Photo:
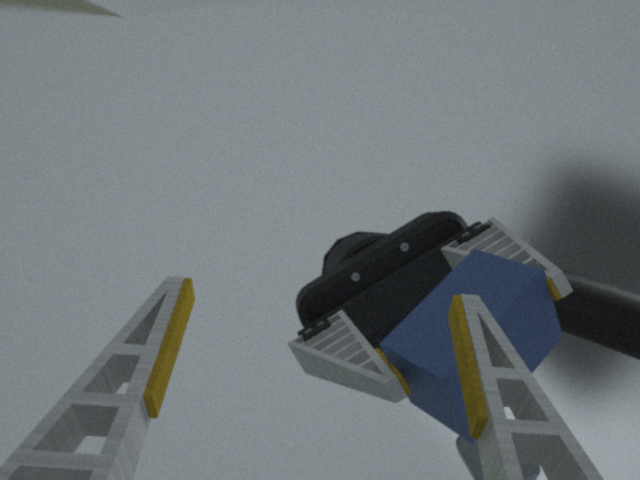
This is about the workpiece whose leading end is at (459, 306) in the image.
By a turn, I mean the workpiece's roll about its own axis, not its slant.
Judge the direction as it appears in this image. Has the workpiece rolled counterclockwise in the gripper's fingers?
Yes

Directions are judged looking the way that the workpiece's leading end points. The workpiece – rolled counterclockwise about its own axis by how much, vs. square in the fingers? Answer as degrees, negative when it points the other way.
-18

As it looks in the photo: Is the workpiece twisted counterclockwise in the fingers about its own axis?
Yes
